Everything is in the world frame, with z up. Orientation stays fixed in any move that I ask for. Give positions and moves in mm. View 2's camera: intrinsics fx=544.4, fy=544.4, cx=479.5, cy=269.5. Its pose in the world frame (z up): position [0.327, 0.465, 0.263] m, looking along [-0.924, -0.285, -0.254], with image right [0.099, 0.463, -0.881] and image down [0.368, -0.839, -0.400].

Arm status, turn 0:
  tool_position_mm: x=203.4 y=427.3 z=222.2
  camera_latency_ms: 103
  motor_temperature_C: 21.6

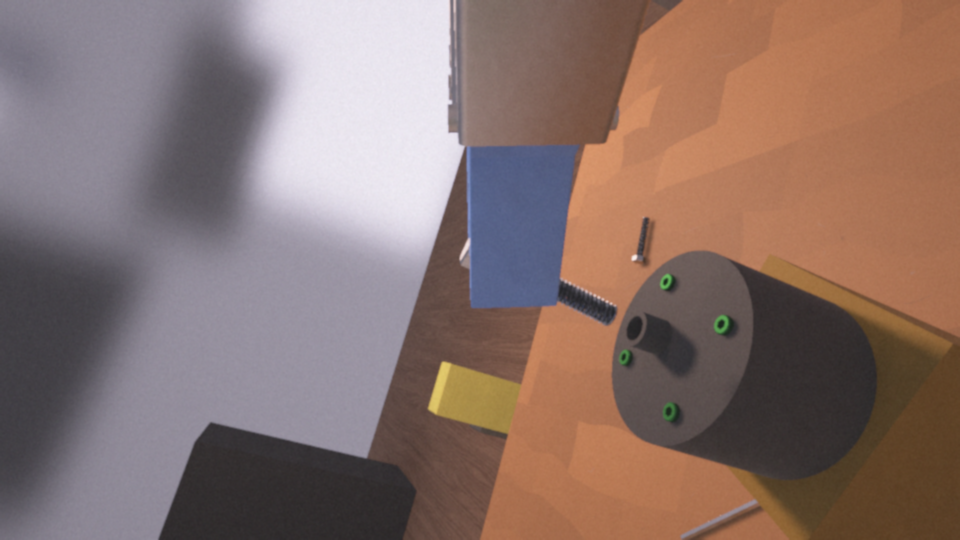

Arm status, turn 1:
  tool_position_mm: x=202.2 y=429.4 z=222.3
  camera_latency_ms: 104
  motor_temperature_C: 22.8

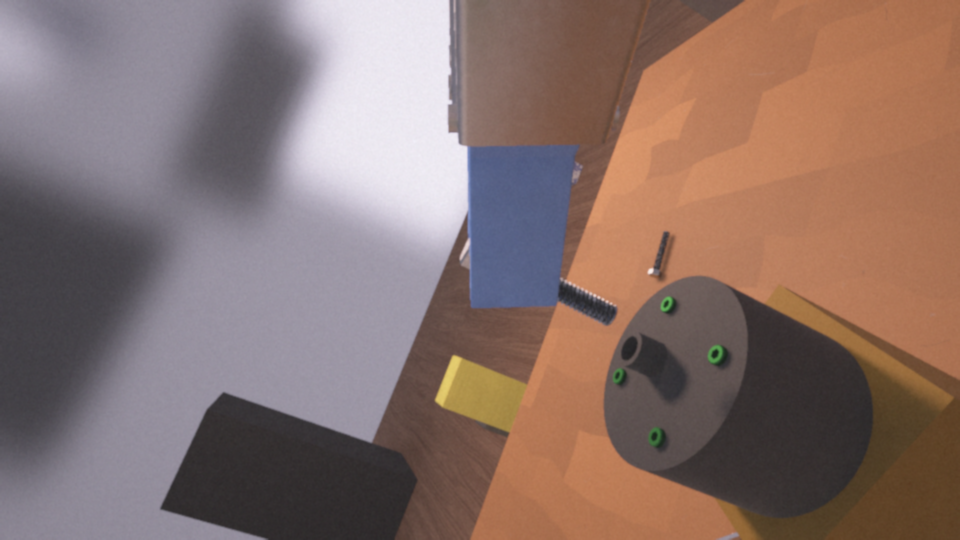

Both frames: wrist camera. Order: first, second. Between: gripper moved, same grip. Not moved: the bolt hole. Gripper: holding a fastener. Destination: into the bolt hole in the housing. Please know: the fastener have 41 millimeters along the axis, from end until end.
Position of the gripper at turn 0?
x=203.4 y=427.3 z=222.2
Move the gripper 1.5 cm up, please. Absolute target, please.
x=202.2 y=429.4 z=237.3
